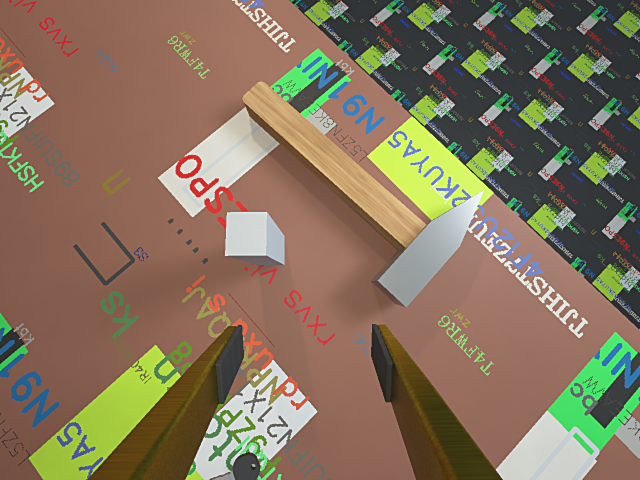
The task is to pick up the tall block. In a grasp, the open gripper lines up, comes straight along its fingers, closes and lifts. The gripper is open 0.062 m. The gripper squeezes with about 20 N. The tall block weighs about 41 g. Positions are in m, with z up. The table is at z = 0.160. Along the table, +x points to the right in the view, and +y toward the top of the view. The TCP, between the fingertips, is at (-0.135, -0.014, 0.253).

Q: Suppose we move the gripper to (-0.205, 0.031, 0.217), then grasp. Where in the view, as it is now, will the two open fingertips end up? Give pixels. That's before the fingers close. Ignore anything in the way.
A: (152, 256) and (249, 255)

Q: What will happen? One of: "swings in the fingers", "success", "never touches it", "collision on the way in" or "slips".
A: collision on the way in

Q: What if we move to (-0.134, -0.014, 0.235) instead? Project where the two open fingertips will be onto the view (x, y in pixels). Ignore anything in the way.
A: (252, 334) and (365, 333)

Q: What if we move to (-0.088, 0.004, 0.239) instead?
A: (336, 302) and (449, 301)
